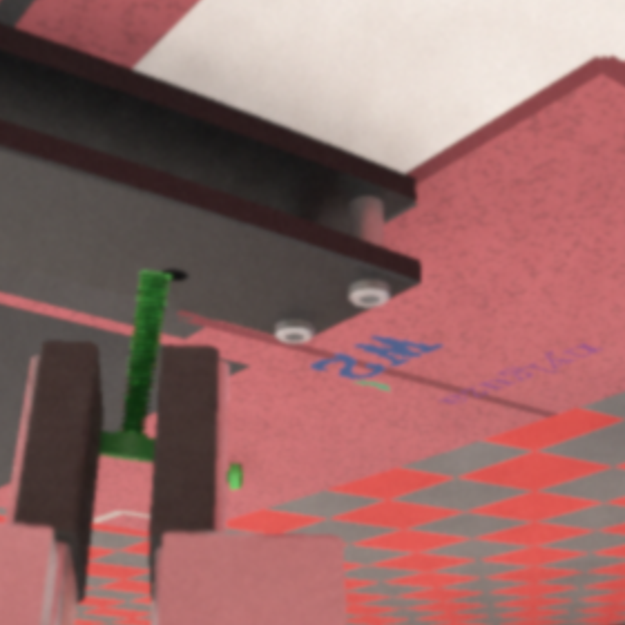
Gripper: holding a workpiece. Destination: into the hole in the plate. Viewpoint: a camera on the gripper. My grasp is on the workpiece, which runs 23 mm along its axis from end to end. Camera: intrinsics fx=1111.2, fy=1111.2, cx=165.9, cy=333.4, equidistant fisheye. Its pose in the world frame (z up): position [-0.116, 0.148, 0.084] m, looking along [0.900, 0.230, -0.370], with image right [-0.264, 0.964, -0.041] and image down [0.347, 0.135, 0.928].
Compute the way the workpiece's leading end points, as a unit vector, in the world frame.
[-0.30, 0.02, -0.96]
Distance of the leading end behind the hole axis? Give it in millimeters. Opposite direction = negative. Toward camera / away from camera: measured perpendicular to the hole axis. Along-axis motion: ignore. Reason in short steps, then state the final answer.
Leading end at [155, 273], hole at [173, 275]
Gap along the axis ≈ 9.5 mm
Pushed straight in, it lands at [158, 205]
Its miss has a component of 69.1 px toward the viewer
Scale that way ≈ 3.32 px/mm
Offset = 69.1 / 3.32 = 20.8 mm
=> -20.8
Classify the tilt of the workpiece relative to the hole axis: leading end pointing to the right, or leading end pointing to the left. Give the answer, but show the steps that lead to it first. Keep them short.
Leading end at [155, 273]
20 mm back along its center line: [132, 436]
If it were straight, that would be at [147, 431]
The difference has a component of 15.9 px to the left
At about 8.47 px/mm, that's 15.9 / 8.47 = 1.9 mm
Its back end leans asin(1.9 / 20) = 5° that way, so its leading end points to the right
=> Right
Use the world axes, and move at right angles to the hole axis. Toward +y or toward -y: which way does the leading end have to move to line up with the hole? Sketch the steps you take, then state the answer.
Move to the right ≈ 2.4 mm, along [-0.24, 0.97, 0.00]
Move away from the viewer ≈ 20.8 mm, along [0.97, 0.24, 0.00]
y: 2.4 × 0.97 + 20.8 × 0.24 = 7.3 mm
=> +y
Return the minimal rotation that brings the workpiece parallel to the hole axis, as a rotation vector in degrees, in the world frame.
[-1, -17, 0]
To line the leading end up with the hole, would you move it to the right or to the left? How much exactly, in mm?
2.4 mm right
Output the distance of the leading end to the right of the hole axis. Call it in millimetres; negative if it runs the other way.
-2.4
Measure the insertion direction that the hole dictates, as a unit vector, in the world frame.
[0.00, 0.00, -1.00]
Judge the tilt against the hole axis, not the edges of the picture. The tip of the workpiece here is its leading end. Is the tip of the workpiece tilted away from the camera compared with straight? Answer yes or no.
no
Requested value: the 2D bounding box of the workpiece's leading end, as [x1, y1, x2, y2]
[139, 270, 171, 277]
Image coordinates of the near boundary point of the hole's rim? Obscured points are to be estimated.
[173, 269]
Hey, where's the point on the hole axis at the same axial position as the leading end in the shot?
[170, 337]
